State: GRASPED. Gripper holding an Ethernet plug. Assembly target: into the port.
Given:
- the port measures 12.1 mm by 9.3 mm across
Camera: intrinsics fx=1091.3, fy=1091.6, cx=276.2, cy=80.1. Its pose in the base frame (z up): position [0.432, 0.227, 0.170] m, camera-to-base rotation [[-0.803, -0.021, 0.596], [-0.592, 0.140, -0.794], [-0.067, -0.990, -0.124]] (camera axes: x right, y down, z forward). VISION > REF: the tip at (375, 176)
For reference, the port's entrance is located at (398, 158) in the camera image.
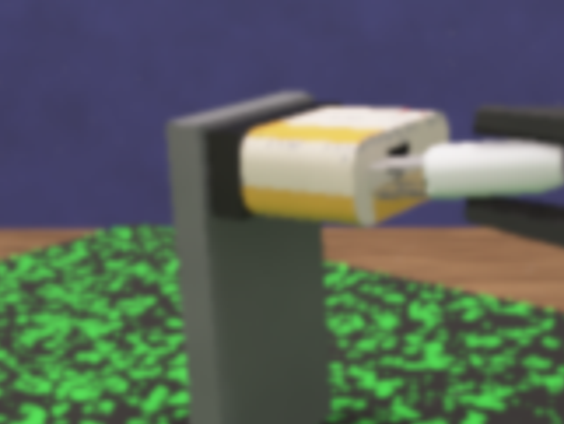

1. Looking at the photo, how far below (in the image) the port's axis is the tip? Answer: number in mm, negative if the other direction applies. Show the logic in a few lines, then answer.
Tip at (375, 176), port at (398, 158)
Gap along the axis ≈ 4.6 mm
Pushed straight in, it lands at (359, 175)
Its miss has a component of 19.8 px toward the bottom of the picture
Scale that way ≈ 3.83 px/mm
Offset = 19.8 / 3.83 = 5.2 mm
=> 5.2
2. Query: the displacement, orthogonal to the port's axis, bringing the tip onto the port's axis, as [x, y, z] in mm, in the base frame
[0.0, -19.8, 0.4]
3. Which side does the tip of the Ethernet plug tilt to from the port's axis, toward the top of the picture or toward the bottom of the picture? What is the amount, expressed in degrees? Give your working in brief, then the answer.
Tip at (375, 176)
30 mm back along its center line: (492, 168)
If it were straight, that would be at (484, 185)
The difference has a component of 18.1 px toward the top of the picture
At about 4.21 px/mm, that's 18.1 / 4.21 = 4.3 mm
Its tail end leans asin(4.3 / 30) = 8° that way, so its tip points toward the bottom of the picture
=> 8° down
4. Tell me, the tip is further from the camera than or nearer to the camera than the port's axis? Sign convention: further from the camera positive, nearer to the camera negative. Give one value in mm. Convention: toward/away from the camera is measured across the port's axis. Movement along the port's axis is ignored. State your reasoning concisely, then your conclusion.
Tip at (375, 176), port at (398, 158)
Gap along the axis ≈ 4.6 mm
Pushed straight in, it lands at (359, 175)
Its miss has a component of 37.7 px nearer to the camera
Scale that way ≈ 1.97 px/mm
Offset = 37.7 / 1.97 = 19.1 mm
=> -19.1
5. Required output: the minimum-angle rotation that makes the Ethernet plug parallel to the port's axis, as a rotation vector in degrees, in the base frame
[0, -5, -13]
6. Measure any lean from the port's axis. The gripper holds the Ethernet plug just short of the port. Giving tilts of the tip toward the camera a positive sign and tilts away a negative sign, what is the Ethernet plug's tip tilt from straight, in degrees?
+11°
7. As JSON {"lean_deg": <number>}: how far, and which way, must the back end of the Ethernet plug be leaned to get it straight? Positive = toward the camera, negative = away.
{"lean_deg": 11}
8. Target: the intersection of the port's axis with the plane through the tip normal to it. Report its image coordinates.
(414, 159)
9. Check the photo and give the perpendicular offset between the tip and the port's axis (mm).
19.8
